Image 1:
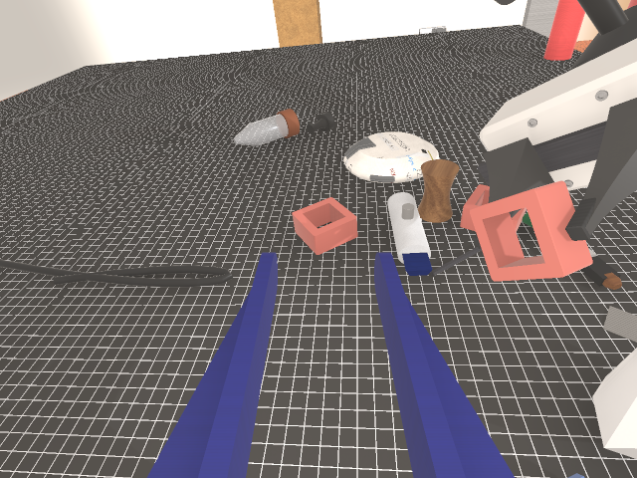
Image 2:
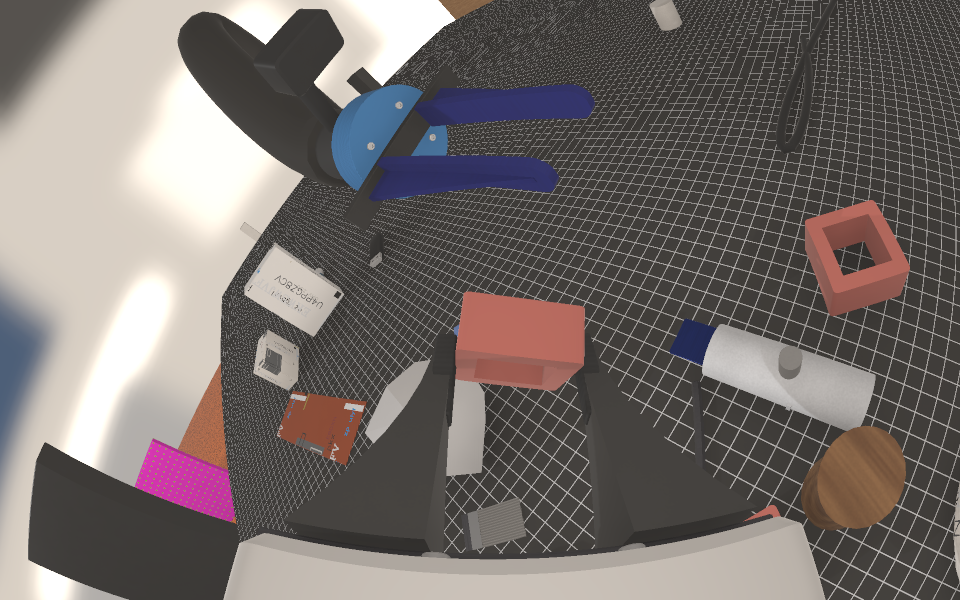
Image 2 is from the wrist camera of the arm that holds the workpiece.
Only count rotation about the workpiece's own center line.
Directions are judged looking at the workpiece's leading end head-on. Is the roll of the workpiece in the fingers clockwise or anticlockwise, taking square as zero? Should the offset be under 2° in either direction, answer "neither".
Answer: anticlockwise
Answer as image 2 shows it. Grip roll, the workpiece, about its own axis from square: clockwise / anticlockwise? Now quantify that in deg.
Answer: clockwise, 5°
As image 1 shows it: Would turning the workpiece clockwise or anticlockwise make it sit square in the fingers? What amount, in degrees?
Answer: clockwise, 5°
